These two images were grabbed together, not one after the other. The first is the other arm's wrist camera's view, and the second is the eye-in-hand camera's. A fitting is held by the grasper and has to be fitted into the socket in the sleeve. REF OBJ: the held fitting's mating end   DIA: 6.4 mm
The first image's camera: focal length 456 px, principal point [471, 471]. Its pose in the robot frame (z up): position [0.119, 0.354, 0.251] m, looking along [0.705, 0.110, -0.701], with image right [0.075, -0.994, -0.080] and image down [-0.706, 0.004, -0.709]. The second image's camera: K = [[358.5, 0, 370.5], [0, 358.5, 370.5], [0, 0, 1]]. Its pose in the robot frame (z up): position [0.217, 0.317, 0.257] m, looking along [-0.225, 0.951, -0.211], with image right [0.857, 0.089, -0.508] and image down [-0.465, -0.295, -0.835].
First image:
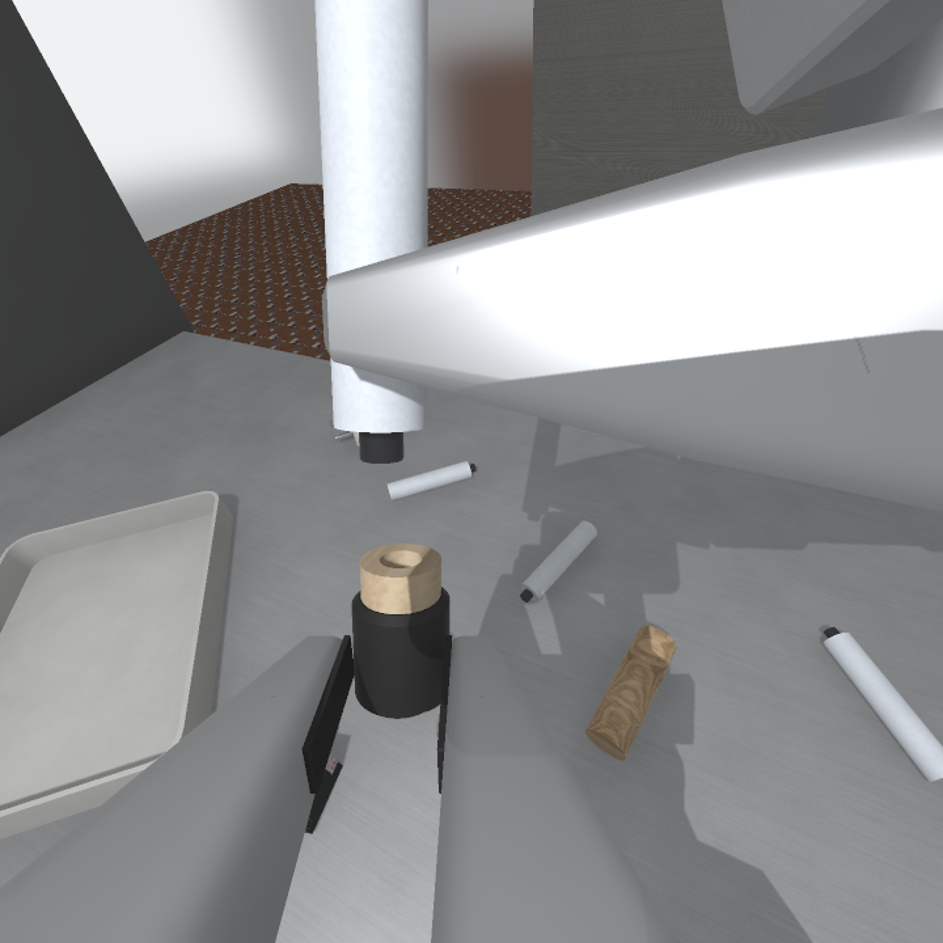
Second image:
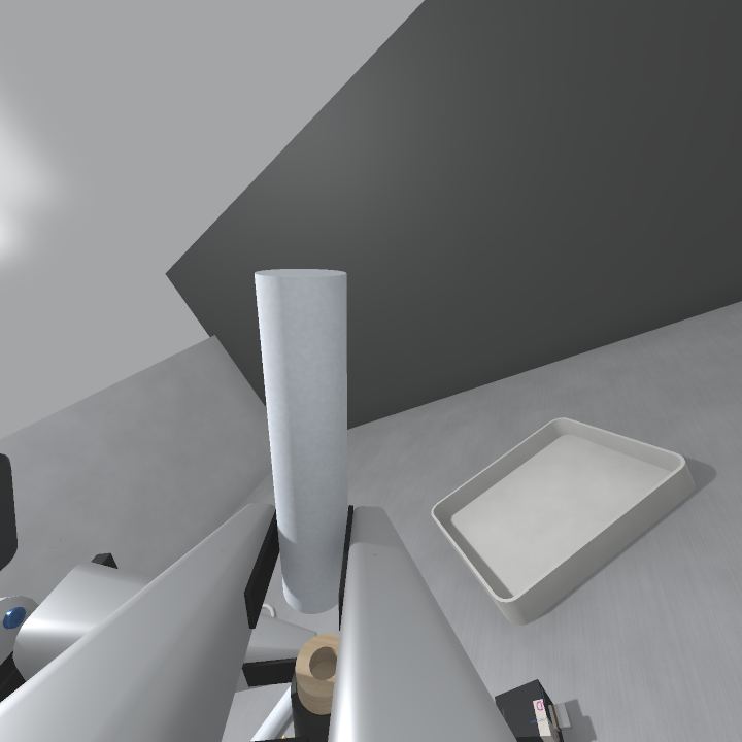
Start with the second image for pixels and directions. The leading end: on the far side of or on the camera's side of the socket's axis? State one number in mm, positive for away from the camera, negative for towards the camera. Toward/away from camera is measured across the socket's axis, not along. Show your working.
The second image: leading end at [316, 599], socket at [324, 662]
The first image: leading end at [382, 459], socket at [401, 559]
Let g be the gap along the axis, d the offset away from the second image's camera, and s the offset to the right in the second image
s ≈ -1.0 mm
In the second image it looks 10.7 mm out along the axis: 0.51 g + 0.86 d + 0.01 s = 10.7
In the first image it looks 14.6 mm out along the axis: 0.91 g + 0.41 s = 14.6
Solving: g = 16.5 mm, d = 2.7 mm
Answer: 2.7

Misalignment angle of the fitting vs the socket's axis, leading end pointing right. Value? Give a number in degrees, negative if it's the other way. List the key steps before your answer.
Leading end at [316, 599]
50 mm back along its center line: [306, 382]
If it were straight, that would be at [305, 382]
The difference has a component of 1.4 px right
At about 6.17 px/mm, that's 1.4 / 6.17 = 0.2 mm
Its back end leans asin(0.2 / 50) = 0° that way
Answer: 0
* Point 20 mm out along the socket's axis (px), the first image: [399, 434]
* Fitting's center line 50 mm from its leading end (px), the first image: [373, 61]
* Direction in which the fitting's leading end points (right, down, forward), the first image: [-0.02, 0.97, 0.23]
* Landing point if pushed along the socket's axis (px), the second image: [319, 651]
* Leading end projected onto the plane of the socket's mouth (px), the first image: [384, 562]

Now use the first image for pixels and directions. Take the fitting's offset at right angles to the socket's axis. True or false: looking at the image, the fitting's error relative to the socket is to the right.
False

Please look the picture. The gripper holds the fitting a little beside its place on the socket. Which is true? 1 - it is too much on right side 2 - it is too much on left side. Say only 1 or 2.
2
